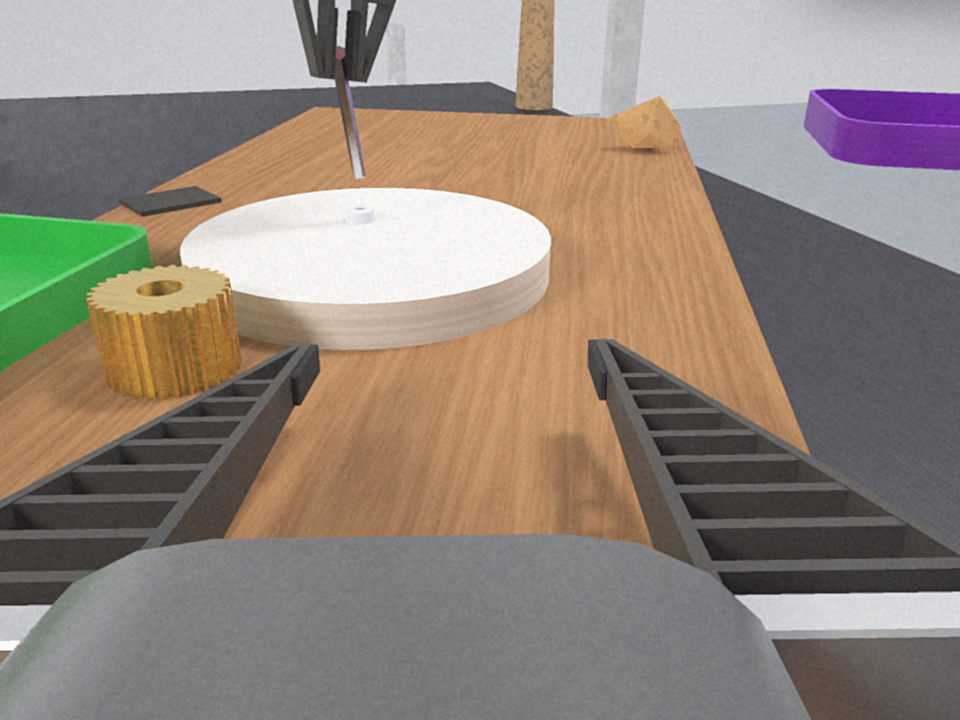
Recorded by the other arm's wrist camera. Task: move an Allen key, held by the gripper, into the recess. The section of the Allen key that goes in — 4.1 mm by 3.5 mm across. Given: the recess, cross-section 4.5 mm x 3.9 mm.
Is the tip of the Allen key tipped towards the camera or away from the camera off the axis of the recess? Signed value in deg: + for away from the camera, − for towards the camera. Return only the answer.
4

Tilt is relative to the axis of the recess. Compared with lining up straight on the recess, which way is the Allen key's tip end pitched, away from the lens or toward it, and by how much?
Away from the lens, 4°

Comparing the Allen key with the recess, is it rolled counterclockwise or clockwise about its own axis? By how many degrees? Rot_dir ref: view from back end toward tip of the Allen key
Unclear from this view: probably between 16 deg clockwise and 20 deg counterclockwise. A closer look or another angle would help.

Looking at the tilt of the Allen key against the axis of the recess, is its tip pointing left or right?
Right

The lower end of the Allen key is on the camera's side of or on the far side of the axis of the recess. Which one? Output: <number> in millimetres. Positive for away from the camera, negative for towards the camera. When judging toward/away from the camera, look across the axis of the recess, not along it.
-0.9

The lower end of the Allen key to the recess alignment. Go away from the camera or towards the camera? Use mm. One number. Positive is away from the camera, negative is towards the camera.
0.9
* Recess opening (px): (359, 208)
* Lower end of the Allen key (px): (359, 177)
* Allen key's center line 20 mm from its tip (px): (347, 112)
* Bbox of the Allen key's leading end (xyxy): [353, 175, 365, 179]
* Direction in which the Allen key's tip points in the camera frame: [0.10, 0.85, 0.52]
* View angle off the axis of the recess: 74 deg

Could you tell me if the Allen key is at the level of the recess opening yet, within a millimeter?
No
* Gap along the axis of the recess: 10.2 mm
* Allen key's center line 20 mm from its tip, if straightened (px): (355, 111)
